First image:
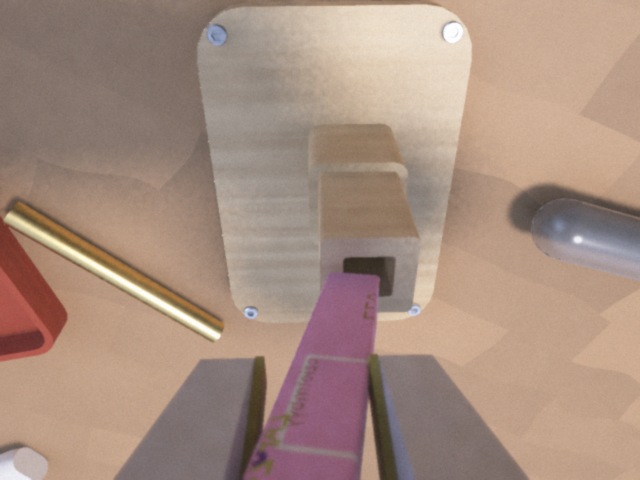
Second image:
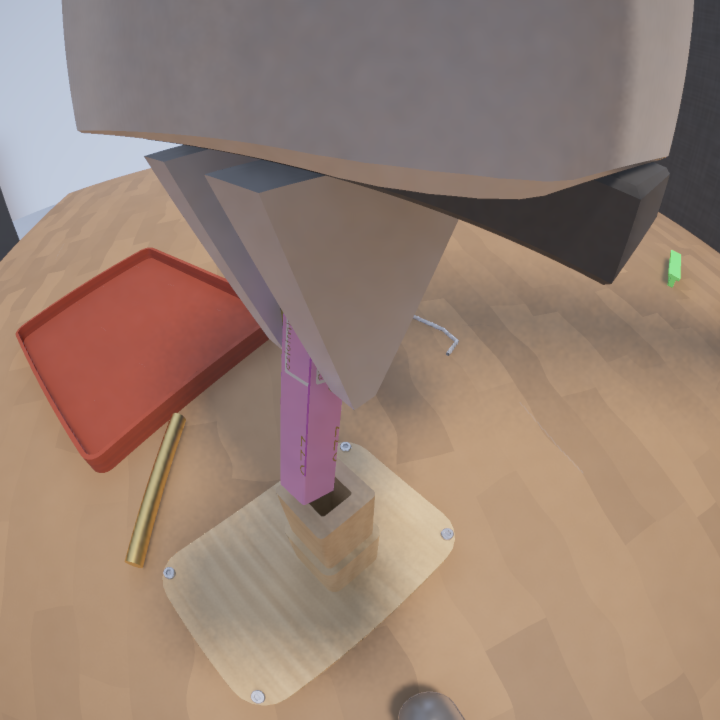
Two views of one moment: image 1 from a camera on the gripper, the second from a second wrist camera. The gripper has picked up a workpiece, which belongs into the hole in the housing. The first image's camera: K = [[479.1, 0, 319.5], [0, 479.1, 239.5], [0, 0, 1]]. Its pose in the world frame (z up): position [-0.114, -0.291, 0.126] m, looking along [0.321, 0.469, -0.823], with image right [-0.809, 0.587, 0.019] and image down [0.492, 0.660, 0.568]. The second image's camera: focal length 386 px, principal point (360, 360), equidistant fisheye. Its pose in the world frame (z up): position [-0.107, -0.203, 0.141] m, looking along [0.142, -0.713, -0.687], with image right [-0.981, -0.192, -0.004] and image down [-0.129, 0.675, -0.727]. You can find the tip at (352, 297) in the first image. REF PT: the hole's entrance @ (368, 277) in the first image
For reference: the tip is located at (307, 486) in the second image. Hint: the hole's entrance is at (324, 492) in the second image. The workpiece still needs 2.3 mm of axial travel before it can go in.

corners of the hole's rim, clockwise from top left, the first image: (343, 257), (396, 256), (392, 296), (342, 297)
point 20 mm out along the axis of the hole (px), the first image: (382, 365)
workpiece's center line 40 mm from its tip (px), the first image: (314, 453)
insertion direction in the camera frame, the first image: [-0.02, -0.57, 0.82]
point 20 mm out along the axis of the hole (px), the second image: (316, 444)
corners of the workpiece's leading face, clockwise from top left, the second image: (279, 483), (310, 469), (334, 489), (303, 505)
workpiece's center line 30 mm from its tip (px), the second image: (313, 367)
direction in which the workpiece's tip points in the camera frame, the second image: [-0.11, 0.91, 0.39]
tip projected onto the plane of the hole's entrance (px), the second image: (308, 491)
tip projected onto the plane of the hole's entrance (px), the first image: (351, 289)

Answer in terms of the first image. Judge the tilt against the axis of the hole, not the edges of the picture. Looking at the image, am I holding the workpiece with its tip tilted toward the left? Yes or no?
No

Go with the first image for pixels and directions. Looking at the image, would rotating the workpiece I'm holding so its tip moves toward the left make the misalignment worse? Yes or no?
No

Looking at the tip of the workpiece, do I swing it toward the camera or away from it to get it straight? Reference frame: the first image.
Toward

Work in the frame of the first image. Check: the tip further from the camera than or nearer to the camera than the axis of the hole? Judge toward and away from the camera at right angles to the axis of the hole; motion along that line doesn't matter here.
further

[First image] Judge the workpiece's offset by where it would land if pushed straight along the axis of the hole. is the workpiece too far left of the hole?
yes

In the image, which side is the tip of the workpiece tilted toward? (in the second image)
Left

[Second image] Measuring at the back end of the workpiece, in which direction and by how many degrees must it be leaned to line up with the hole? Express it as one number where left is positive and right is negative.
+11.1°

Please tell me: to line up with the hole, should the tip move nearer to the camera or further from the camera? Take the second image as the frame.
nearer

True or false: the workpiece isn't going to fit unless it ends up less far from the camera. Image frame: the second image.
True

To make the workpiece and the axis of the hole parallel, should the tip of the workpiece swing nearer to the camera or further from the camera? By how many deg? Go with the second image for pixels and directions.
further, 18.2°

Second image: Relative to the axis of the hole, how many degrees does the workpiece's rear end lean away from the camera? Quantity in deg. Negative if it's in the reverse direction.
18.2
